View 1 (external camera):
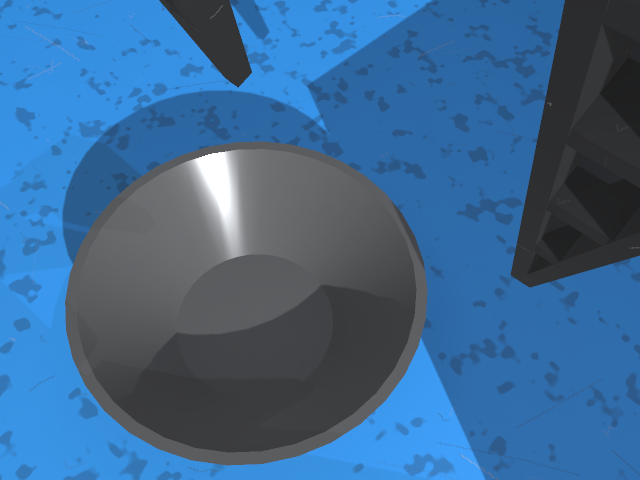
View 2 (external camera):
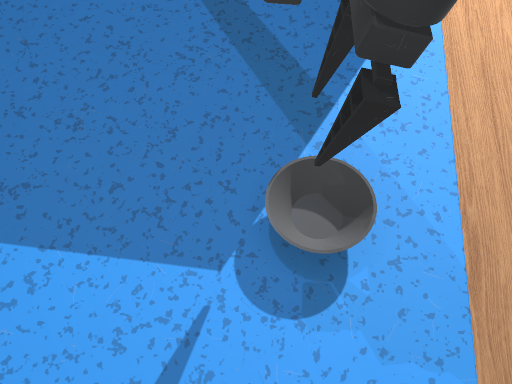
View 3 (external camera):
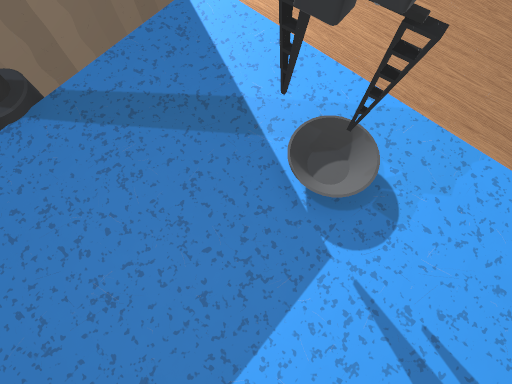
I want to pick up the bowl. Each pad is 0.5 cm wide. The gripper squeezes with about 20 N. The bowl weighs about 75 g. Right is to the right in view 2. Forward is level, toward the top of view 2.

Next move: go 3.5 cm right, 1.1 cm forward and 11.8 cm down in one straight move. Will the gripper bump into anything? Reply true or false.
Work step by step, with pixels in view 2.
Path of the gripper's tip: (315, 128) to (334, 184)
Height above the table: 11.3 cm to -0.5 cm
After 11.4 cm, a finger hits the bowl at (337, 210).
Answer: true
